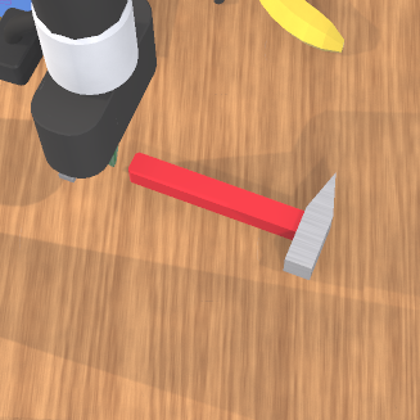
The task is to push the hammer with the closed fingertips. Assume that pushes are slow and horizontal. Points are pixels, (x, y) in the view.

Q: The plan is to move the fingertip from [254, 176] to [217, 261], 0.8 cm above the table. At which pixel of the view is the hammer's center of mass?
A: [302, 229]

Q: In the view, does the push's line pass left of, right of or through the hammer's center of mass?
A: Left of it

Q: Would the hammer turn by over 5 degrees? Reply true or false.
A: true
